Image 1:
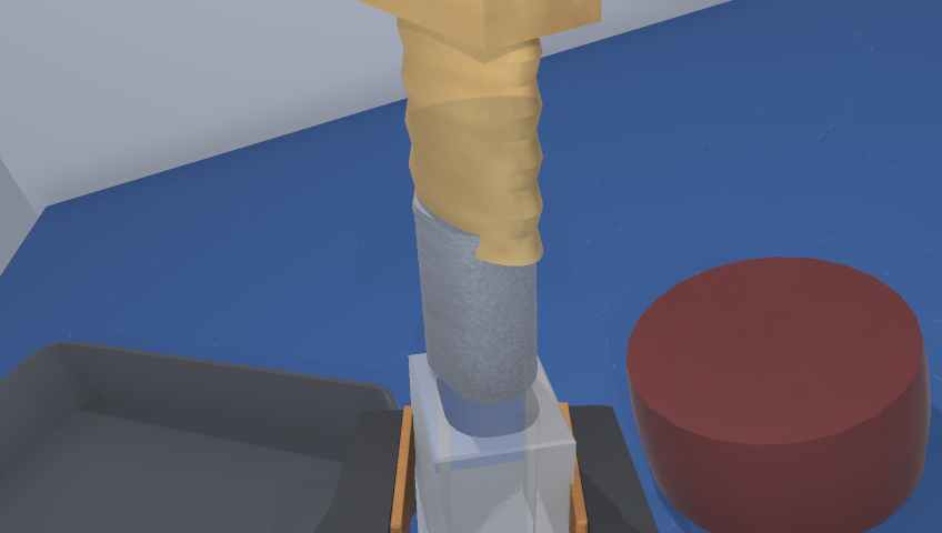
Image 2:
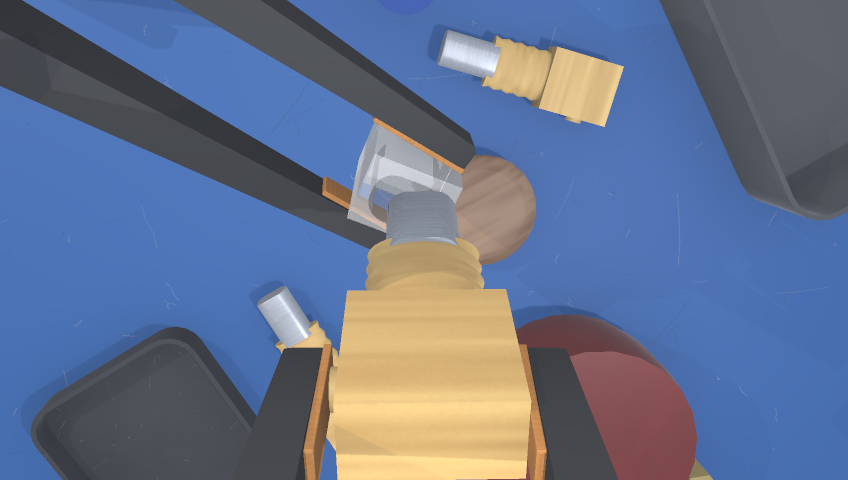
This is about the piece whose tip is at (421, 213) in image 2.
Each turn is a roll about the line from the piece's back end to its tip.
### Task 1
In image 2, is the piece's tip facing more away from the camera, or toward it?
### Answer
away
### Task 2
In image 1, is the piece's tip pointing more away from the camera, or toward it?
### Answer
away
